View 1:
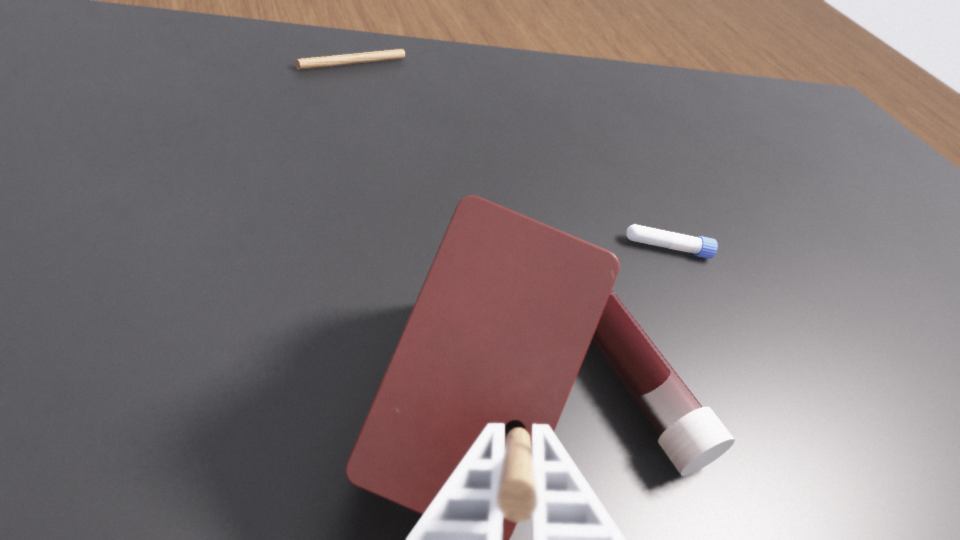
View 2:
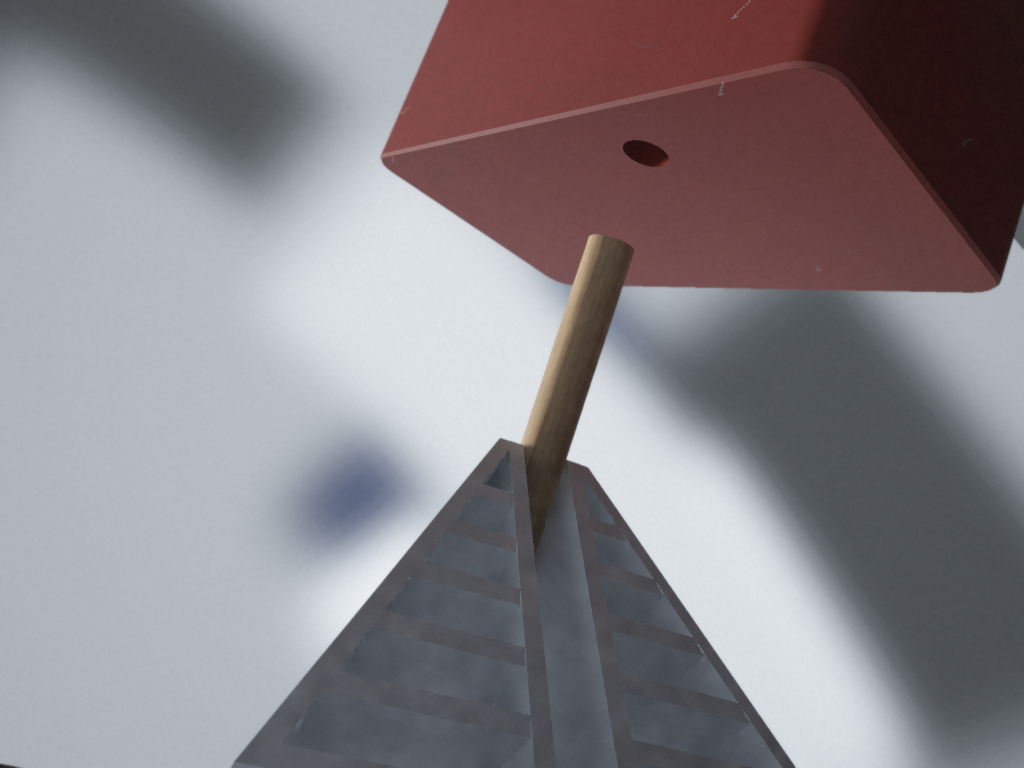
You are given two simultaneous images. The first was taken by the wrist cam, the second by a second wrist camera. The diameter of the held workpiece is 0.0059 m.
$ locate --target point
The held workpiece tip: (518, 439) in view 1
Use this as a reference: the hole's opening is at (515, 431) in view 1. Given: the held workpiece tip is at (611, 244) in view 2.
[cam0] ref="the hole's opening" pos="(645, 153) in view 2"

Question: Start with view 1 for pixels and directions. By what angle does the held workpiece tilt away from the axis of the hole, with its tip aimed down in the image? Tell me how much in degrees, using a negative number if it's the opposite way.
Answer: 4
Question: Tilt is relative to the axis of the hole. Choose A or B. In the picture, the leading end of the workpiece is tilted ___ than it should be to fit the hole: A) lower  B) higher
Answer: A
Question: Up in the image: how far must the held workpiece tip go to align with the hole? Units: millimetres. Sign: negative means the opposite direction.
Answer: 0.0
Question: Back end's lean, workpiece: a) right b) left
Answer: b
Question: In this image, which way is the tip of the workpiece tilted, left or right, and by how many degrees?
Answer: Right, 4 degrees
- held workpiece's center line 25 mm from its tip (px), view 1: (518, 453)
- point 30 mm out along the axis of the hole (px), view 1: (523, 453)
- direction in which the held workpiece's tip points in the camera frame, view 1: [0.06, 0.14, 0.99]
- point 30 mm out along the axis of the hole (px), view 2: (562, 372)
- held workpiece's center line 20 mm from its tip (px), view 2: (561, 397)
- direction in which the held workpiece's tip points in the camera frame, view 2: [0.32, -0.95, 0.07]
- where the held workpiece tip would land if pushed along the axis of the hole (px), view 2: (645, 153)
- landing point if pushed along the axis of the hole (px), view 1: (515, 431)
